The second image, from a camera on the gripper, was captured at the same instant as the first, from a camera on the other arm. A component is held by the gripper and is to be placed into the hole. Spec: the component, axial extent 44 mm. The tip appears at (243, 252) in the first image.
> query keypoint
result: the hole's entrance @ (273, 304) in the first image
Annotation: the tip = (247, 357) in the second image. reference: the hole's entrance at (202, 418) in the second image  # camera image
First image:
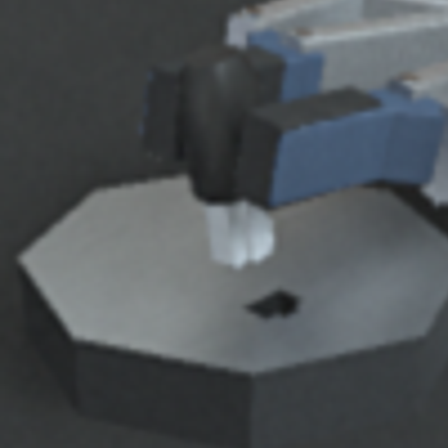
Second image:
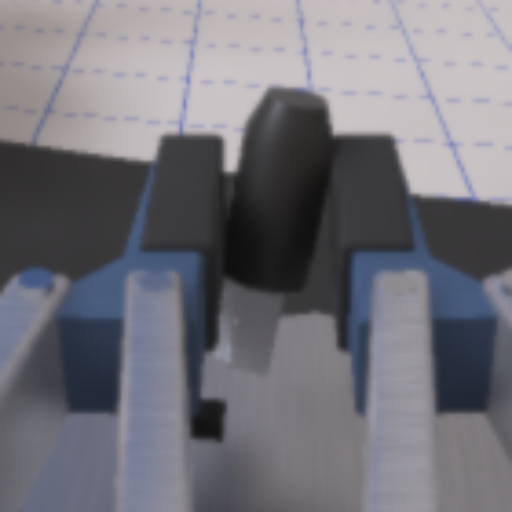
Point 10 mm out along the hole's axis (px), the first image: (274, 262)
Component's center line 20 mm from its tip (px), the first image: (230, 165)
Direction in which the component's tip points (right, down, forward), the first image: [0.12, 0.84, 0.53]
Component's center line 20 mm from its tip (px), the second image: (269, 243)
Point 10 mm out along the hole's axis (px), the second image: (206, 368)
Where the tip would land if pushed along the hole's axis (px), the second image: (242, 412)
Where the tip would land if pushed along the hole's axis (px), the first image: (243, 298)
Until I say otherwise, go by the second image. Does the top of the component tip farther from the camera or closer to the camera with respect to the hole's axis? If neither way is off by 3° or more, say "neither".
Farther
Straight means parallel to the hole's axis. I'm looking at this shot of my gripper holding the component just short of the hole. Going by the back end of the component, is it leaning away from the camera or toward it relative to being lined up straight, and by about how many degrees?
Away from the camera, 7°
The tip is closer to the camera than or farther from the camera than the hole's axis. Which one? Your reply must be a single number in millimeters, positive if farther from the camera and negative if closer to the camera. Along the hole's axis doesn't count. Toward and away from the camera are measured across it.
+3
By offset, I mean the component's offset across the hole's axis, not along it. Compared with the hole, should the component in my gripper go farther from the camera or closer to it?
It should go closer to the camera.
